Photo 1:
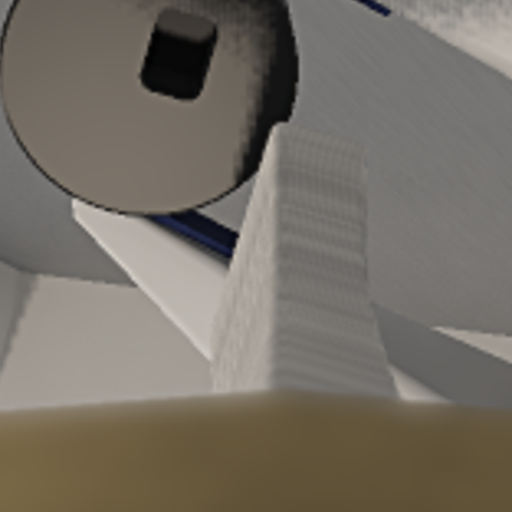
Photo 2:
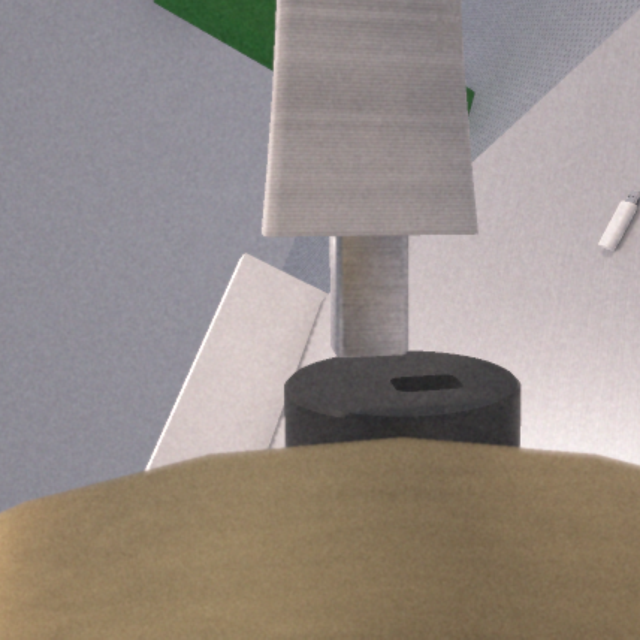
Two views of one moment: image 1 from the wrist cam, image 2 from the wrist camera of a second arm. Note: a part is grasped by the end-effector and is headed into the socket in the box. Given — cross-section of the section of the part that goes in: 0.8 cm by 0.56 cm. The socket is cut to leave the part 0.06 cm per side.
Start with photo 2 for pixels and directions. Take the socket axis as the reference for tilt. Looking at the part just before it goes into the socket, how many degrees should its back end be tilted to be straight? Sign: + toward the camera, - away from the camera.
+3°
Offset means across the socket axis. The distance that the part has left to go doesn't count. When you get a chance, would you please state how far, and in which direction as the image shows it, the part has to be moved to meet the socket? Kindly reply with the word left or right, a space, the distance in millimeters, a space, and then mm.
right 6.8 mm
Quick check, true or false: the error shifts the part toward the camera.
True
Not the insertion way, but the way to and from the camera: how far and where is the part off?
16.5 mm too close to the camera
